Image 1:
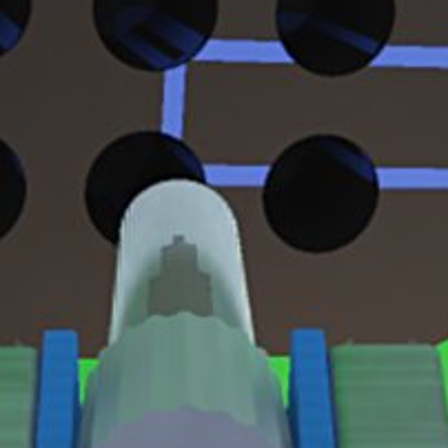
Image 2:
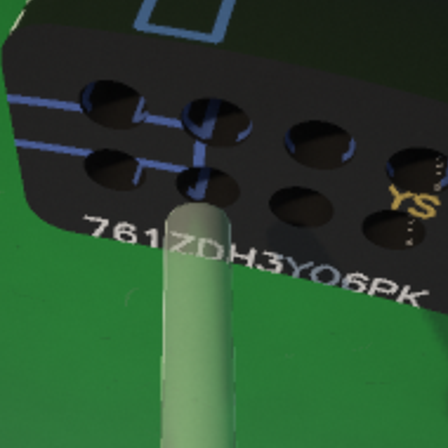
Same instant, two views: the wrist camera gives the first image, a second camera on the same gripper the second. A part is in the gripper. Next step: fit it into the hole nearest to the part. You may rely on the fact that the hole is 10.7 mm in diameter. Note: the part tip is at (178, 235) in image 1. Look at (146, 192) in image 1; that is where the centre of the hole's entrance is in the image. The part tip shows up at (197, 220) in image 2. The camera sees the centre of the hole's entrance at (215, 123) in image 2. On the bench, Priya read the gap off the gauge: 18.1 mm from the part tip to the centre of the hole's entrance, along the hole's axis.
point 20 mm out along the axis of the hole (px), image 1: (198, 249)
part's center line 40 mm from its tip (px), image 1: (183, 420)
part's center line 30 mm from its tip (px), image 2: (198, 421)
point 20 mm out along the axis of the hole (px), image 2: (187, 226)
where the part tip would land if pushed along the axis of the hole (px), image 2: (222, 127)
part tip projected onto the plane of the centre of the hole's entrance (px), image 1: (133, 184)

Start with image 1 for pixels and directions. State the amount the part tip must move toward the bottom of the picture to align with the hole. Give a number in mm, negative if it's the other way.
+0.7

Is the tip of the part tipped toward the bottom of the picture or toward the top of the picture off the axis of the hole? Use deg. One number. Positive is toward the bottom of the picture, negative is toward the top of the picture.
-0.5

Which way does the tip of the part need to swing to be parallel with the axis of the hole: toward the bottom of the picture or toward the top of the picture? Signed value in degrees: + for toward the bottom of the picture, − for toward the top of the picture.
+0.5

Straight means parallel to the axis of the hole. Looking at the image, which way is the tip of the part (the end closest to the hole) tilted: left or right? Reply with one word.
right

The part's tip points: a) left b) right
b

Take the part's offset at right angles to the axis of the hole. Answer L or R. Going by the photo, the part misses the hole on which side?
L

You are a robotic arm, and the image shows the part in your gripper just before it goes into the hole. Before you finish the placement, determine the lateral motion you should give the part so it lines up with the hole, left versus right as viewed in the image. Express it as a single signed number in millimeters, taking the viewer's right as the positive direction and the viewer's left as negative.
+1.1 mm

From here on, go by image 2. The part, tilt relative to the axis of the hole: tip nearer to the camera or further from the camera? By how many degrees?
further, 2.4 degrees

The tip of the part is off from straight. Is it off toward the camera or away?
away

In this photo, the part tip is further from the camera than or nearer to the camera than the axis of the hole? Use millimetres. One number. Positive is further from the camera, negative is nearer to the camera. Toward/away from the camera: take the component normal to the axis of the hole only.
+0.5

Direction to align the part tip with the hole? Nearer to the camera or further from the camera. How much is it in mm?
nearer, 0.5 mm
